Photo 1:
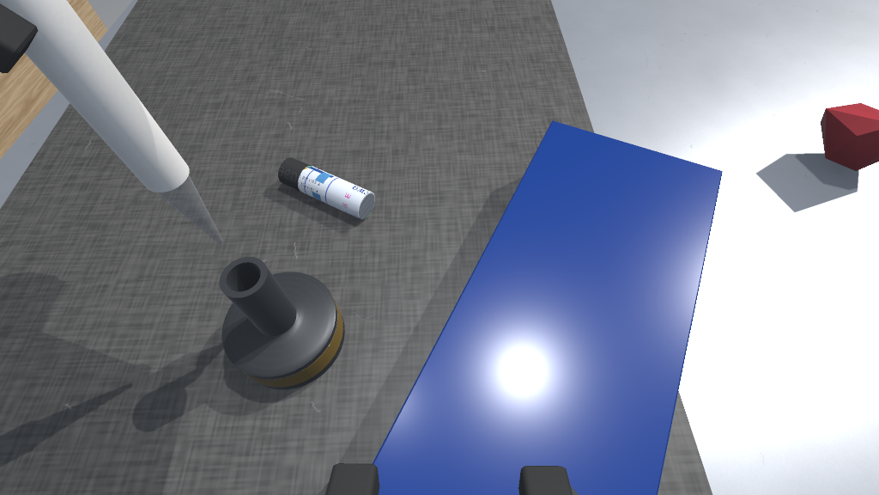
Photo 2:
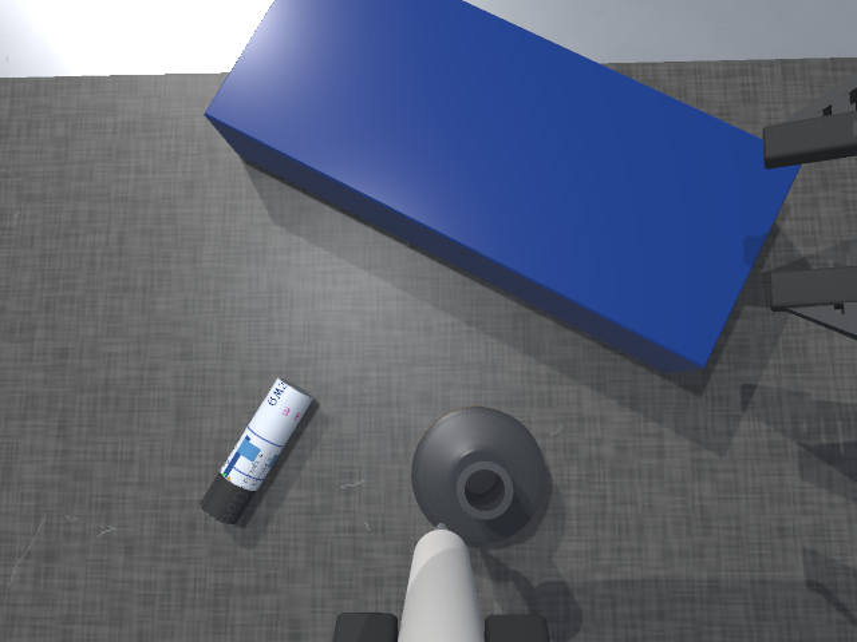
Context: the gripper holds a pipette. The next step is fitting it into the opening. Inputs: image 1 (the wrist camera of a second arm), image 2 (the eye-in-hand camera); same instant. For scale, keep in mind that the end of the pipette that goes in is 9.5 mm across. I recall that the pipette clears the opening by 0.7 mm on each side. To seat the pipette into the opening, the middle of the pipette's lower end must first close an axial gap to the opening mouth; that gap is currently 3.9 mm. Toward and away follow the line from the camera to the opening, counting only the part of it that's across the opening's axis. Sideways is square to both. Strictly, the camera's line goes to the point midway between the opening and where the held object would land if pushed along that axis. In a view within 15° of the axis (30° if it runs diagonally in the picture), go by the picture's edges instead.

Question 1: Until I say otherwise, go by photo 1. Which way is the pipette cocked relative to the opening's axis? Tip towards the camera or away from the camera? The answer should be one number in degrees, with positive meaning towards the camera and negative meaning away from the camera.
-1

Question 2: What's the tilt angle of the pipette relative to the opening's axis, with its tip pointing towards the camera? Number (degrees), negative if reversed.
-1

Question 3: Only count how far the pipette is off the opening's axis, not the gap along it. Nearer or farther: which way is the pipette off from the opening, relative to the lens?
Farther
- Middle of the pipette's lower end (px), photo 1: [220, 241]
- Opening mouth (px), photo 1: [243, 276]
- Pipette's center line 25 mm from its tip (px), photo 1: [180, 191]
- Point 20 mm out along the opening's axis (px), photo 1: [214, 242]
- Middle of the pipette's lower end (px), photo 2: [441, 526]
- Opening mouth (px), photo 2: [484, 490]
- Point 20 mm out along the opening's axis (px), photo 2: [490, 503]
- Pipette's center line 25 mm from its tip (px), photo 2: [441, 550]
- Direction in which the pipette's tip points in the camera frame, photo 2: [0.02, 0.14, 0.99]
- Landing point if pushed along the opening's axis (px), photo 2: [441, 523]
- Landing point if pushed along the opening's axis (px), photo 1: [225, 247]
